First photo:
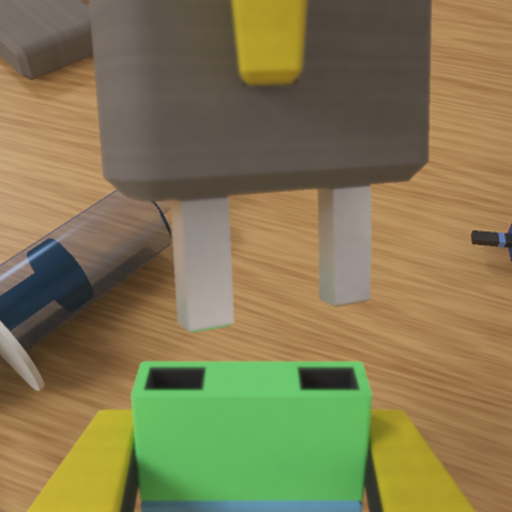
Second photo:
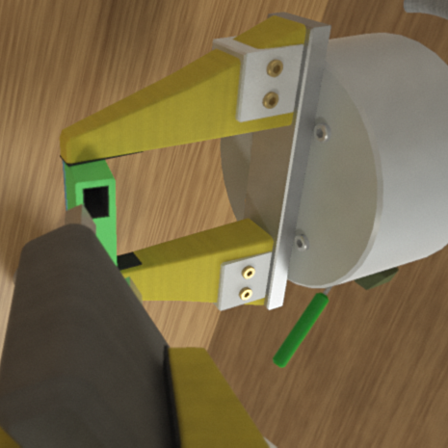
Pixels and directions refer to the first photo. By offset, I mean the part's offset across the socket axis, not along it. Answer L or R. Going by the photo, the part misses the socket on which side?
R
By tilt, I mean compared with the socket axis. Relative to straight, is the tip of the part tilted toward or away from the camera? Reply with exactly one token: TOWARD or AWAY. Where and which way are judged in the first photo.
TOWARD
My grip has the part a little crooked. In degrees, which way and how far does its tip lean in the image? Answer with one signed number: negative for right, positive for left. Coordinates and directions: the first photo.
-2°
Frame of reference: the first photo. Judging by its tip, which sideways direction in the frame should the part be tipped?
Left
